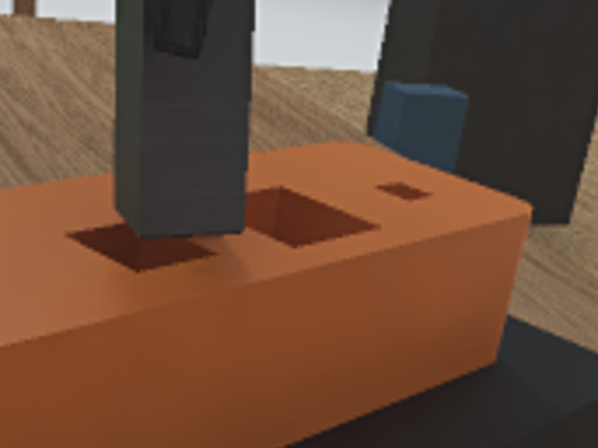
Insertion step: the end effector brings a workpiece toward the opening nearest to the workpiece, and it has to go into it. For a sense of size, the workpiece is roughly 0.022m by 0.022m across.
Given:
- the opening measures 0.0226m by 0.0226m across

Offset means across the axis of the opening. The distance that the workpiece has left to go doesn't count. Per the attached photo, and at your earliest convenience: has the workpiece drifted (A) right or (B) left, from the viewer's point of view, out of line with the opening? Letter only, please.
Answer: A
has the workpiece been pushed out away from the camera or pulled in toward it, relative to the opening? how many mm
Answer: pushed out away from the camera, 7.6 mm
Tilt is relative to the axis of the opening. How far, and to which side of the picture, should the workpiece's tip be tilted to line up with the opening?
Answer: 6° to the left
